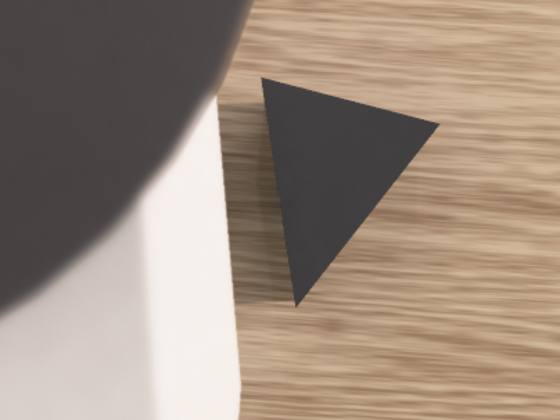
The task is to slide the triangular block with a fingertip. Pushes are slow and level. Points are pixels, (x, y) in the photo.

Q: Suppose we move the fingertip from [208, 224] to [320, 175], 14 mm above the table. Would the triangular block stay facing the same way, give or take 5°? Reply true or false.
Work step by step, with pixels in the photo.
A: In the photo, it goes mostly right.
The center of mass is at [328, 174].
The push's line passes through the center of mass.
Pushing right, through the center of mass, slides it with almost no turn.
Answer: true
